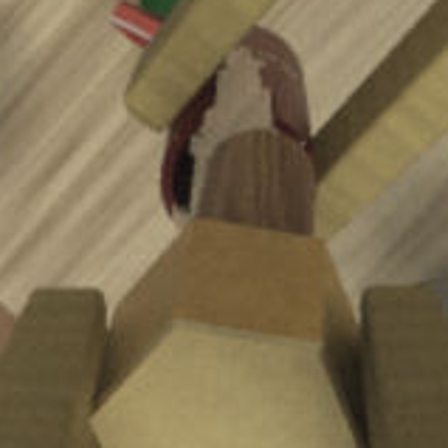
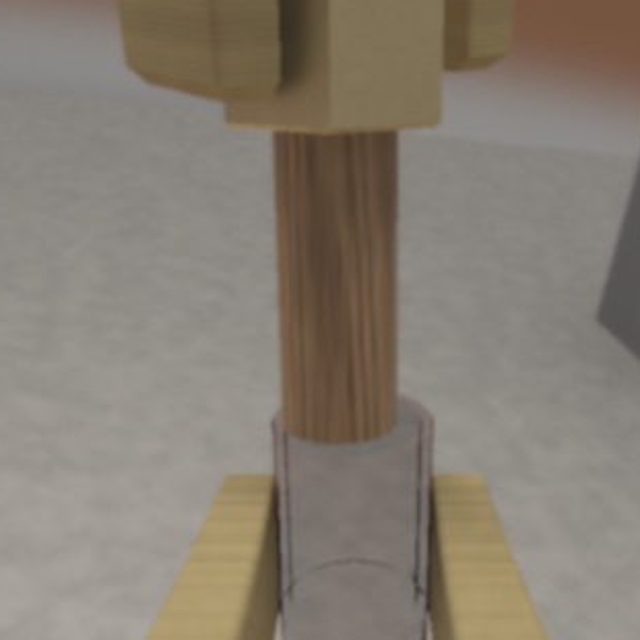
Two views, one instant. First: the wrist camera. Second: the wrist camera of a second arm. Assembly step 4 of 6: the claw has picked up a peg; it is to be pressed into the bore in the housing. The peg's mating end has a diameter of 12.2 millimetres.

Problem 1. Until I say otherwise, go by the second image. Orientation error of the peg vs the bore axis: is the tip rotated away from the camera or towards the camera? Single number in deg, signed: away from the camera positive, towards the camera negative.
-5
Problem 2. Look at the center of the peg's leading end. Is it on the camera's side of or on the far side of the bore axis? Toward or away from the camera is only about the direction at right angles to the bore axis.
Camera's side
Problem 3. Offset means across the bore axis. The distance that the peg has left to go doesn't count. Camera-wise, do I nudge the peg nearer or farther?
farther
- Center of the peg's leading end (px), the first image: (259, 180)
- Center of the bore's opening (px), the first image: (238, 183)
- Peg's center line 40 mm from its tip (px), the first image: (235, 376)
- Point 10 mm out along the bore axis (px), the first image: (237, 216)
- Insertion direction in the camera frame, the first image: [0.01, -0.31, 0.95]
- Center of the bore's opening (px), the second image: (352, 421)
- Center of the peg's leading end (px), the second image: (339, 421)
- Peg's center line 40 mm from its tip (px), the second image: (334, 28)
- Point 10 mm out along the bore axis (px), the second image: (352, 336)
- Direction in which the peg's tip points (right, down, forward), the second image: [0.00, 0.95, 0.31]
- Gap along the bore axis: 1.0 mm
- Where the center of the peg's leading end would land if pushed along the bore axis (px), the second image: (339, 430)
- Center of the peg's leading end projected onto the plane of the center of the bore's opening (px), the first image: (259, 177)
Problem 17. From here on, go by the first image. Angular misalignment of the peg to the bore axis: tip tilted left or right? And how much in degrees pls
Right, 3 deg
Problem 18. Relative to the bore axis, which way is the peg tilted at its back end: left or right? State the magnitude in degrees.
Left, 3 deg
